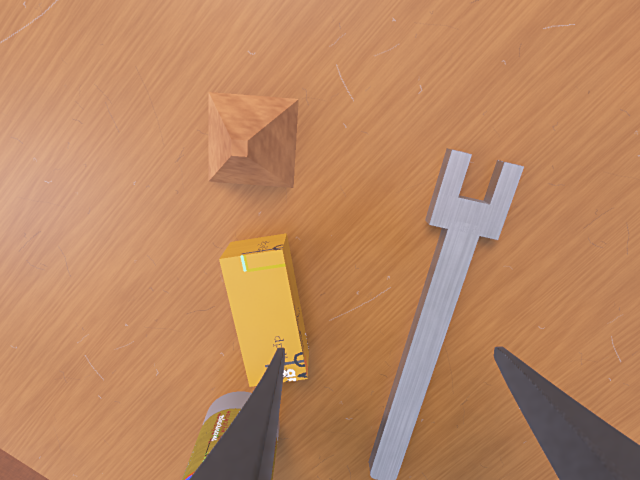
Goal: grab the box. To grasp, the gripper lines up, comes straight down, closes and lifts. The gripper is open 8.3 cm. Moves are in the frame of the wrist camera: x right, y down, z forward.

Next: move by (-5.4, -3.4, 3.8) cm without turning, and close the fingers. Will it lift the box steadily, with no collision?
Yes.

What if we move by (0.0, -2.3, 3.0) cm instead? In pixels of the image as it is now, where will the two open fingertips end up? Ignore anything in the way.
(290, 287) and (469, 286)

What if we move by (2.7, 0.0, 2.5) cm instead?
(348, 339) and (532, 338)

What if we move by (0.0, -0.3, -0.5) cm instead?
(284, 348) and (498, 347)

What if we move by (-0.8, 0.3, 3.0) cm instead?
(271, 342) and (451, 341)

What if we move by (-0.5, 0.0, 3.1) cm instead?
(279, 335) and (457, 335)

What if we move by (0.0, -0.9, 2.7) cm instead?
(289, 318) and (471, 317)
